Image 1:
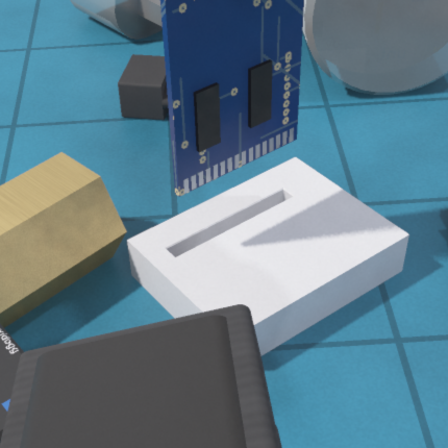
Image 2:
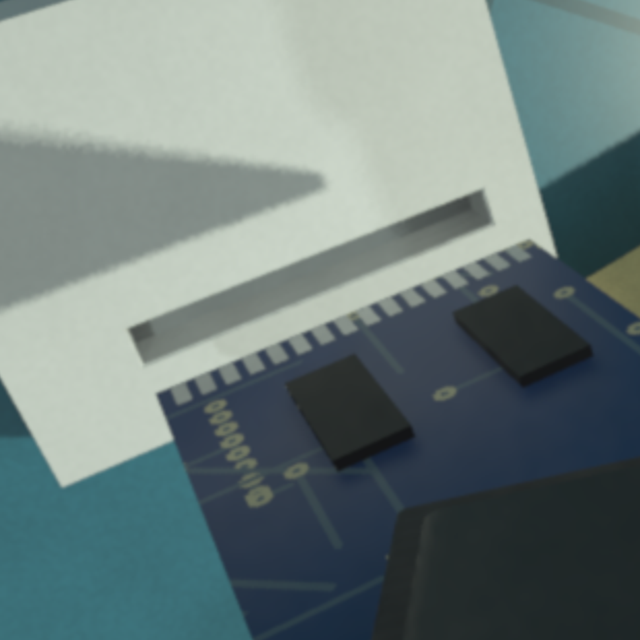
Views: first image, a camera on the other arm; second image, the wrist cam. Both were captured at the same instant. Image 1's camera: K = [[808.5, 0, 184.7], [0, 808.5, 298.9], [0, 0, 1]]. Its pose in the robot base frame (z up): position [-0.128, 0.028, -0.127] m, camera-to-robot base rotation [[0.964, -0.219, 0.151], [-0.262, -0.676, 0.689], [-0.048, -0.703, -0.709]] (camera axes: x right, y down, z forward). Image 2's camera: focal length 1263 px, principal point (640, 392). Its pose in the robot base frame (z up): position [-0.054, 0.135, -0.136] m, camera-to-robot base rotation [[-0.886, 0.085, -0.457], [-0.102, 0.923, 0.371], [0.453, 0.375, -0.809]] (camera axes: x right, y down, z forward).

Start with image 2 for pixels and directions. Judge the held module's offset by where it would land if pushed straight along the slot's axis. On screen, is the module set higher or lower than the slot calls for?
higher
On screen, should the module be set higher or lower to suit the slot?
lower
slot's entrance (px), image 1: (231, 221)
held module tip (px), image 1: (238, 166)
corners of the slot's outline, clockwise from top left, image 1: (166, 248), (283, 188), (293, 195), (175, 256)
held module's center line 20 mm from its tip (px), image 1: (237, 87)
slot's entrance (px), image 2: (319, 274)
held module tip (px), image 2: (353, 319)
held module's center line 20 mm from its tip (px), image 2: (429, 410)
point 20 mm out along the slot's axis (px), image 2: (378, 345)
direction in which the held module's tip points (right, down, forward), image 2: [-0.46, -0.37, 0.81]
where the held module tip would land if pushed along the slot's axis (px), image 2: (306, 261)
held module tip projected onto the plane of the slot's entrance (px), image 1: (238, 223)
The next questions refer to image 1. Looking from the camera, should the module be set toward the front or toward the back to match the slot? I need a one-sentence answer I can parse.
It should be set toward the back.
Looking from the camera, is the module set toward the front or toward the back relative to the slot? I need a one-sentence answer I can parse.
It is set toward the front.
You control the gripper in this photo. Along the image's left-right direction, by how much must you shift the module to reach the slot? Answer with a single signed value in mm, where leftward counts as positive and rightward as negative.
+2 mm
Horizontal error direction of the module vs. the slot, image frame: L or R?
R
